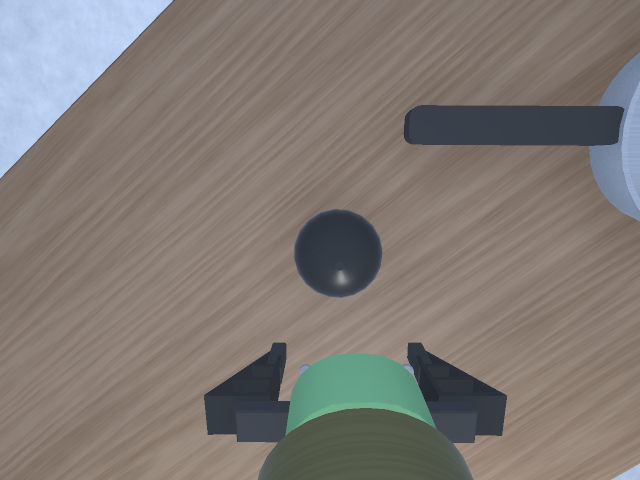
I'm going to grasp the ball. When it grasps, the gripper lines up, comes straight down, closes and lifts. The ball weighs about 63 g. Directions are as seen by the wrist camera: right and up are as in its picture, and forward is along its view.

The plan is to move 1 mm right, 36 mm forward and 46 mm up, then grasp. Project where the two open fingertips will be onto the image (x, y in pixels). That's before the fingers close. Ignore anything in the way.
(293, 255) and (393, 255)

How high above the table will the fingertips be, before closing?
51 mm

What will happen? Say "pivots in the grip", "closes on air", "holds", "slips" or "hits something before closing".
slips

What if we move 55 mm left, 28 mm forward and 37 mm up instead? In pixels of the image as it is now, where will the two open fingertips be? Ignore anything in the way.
(196, 271) and (299, 270)

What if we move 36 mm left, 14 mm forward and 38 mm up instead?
(222, 272) and (334, 271)

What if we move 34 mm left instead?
(218, 350) and (339, 350)

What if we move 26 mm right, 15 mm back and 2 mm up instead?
(339, 357) and (472, 357)

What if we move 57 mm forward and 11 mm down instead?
(294, 340) and (385, 340)
